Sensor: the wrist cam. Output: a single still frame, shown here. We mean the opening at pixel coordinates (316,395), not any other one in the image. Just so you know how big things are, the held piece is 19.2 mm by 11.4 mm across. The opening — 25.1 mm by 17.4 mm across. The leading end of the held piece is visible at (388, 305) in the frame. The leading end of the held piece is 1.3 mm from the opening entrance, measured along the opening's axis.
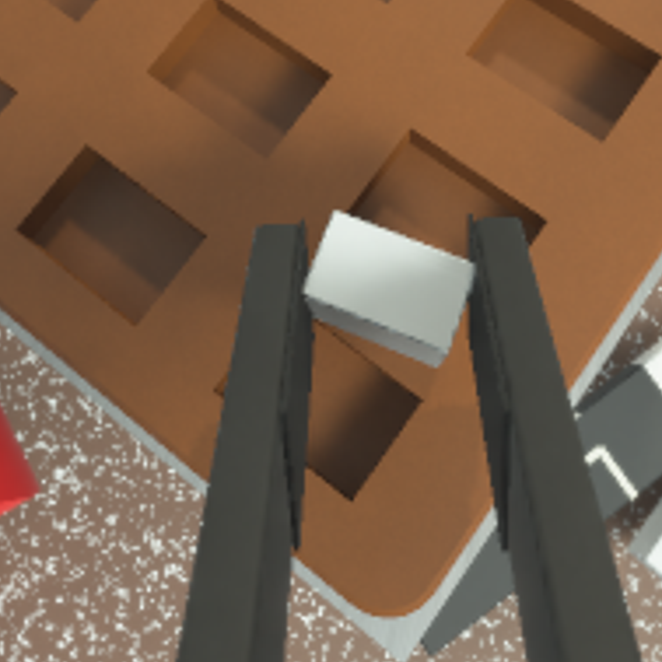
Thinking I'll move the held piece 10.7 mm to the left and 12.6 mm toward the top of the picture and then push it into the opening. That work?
No. That move goes the wrong way. Turn the held piece 15.0 degrees clockwise, as seen from its back end. Move the held piece 10.7 mm to the left and 12.6 mm toward the bottom of the picture. Then slide it straight in.
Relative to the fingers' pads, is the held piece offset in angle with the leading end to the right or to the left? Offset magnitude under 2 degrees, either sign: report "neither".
neither
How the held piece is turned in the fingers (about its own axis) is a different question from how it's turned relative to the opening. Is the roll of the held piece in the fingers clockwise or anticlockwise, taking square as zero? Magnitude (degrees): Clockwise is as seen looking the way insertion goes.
23.1 degrees clockwise
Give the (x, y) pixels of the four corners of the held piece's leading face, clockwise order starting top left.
(341, 245), (463, 293), (436, 368), (312, 317)
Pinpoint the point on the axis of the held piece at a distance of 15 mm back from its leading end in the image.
(388, 291)
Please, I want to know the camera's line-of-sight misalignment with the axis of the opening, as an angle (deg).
4.1
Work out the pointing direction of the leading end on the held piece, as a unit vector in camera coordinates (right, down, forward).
[0.09, 0.31, 0.95]
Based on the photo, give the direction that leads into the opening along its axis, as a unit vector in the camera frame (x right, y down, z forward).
[0.09, 0.31, 0.95]
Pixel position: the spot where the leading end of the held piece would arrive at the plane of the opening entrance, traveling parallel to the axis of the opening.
(387, 306)
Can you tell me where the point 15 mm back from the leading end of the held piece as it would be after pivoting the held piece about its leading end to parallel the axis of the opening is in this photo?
(388, 291)
